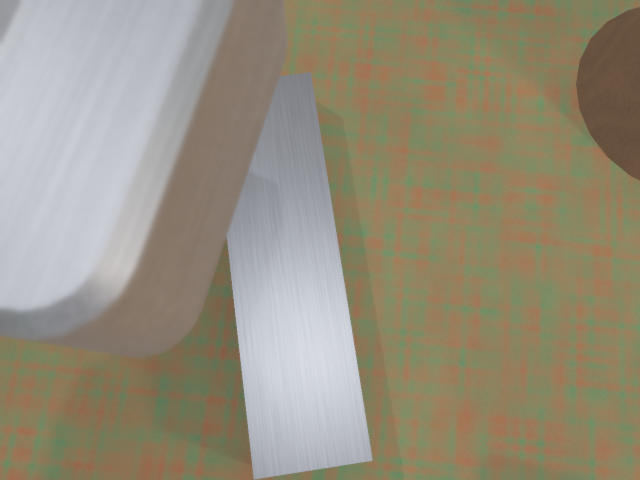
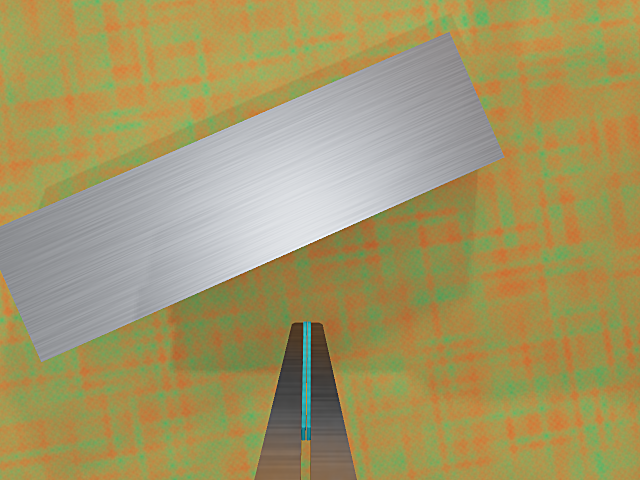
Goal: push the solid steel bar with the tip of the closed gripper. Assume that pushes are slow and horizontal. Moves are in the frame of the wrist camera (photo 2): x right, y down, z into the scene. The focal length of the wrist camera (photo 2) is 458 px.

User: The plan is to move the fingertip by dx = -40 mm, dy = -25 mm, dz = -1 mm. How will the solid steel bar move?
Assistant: It slides, and turns clockwise by about 15° (seen from above).
